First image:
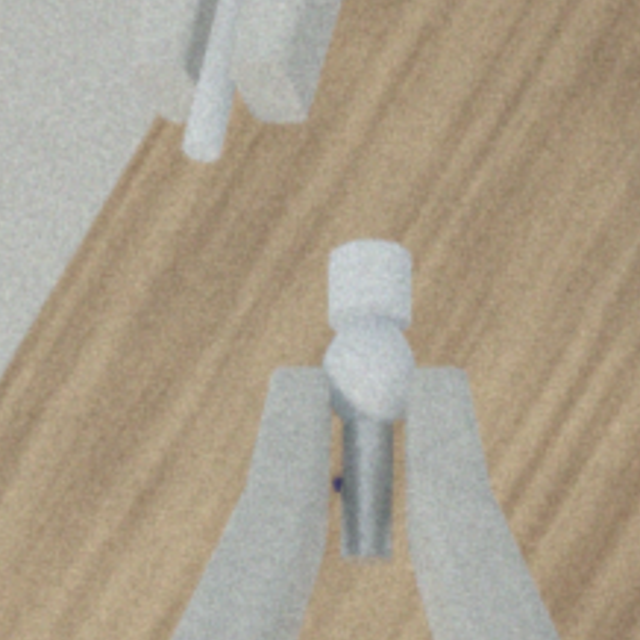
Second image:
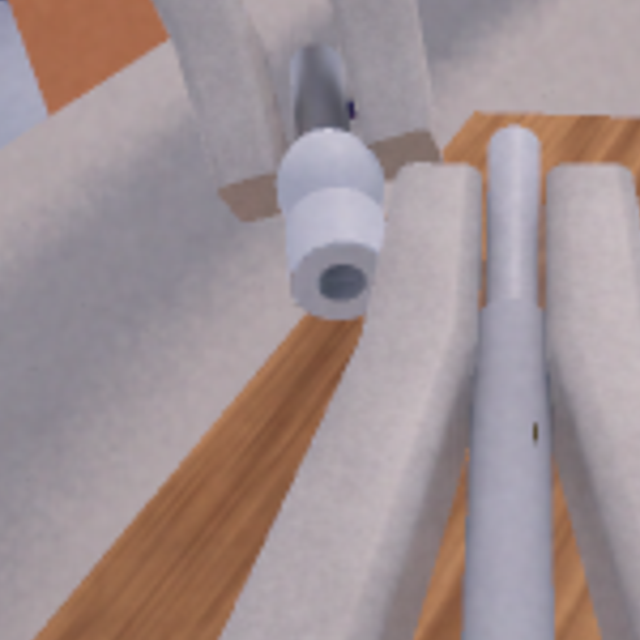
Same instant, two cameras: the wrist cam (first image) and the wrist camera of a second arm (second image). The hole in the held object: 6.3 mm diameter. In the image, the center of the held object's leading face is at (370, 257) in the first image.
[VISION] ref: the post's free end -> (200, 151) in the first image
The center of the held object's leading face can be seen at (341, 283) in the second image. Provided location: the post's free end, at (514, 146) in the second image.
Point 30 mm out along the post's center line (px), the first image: (157, 332)
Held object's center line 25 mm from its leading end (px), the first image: (368, 400)
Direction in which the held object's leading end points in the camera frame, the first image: [0.04, -0.96, 0.29]
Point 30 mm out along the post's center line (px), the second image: (516, 3)
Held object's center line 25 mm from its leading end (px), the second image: (328, 167)
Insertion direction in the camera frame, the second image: [-0.08, 0.67, -0.74]
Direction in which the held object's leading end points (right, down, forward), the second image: [0.08, 0.65, -0.76]
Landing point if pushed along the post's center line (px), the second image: (339, 305)
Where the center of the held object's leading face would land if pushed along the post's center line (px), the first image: (374, 234)
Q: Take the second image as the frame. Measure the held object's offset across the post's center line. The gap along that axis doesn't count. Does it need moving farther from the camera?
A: No.
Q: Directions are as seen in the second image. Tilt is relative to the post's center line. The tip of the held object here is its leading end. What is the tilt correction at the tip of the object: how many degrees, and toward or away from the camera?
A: 2° away from the camera
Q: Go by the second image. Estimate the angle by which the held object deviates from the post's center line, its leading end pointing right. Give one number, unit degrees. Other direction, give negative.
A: 9
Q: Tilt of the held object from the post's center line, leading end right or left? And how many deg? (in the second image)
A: 9 degrees right
